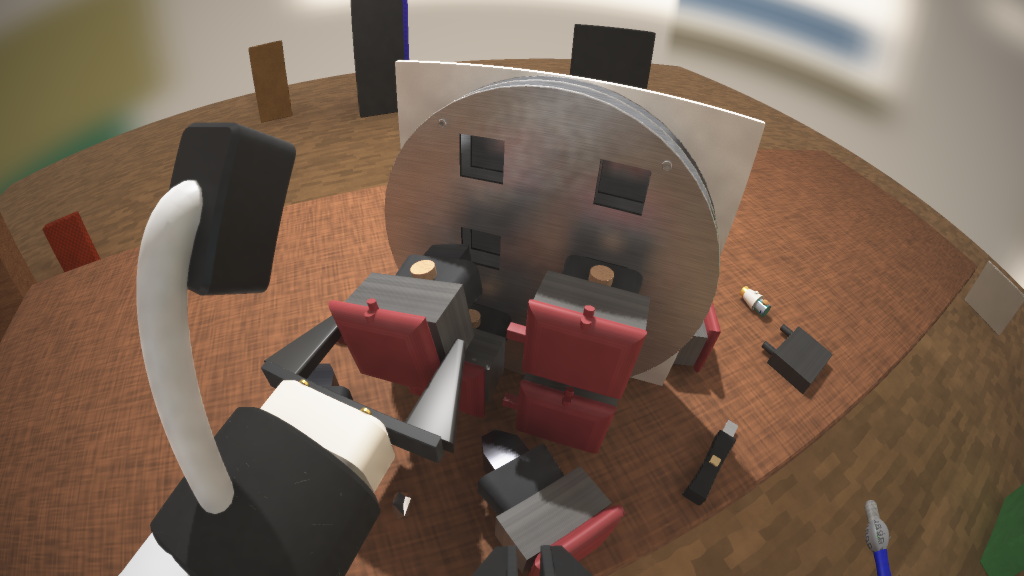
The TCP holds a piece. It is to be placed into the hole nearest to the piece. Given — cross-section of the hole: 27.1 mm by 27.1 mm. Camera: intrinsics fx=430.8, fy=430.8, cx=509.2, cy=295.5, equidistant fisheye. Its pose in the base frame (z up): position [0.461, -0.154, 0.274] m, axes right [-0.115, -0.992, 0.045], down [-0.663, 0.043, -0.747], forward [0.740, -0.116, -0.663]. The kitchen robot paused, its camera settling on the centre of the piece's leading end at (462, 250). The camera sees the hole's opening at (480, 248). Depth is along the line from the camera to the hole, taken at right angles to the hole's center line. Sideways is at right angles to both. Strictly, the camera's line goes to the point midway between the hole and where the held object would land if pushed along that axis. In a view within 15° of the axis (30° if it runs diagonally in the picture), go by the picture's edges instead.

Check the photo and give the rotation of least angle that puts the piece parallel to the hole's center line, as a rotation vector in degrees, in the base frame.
[0, 0, 0]
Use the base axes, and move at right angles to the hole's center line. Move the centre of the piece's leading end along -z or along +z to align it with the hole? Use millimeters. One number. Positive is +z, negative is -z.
-0.7
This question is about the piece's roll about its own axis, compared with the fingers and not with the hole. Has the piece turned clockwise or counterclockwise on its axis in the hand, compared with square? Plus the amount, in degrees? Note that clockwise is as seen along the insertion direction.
Counterclockwise, 10°
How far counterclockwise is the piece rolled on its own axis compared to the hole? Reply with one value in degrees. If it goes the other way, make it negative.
10
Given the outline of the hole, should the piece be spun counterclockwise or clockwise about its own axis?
Clockwise
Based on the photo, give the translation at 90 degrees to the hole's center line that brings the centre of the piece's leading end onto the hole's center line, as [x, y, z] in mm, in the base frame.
[-4.1, -8.3, -0.7]
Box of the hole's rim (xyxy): [460, 226, 500, 270]
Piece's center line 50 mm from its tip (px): (425, 299)
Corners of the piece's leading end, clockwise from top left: (454, 243), (468, 244), (471, 258), (457, 256)
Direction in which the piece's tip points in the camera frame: [0.34, -0.61, 0.71]
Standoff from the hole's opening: 7.1 mm
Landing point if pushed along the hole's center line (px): (467, 244)
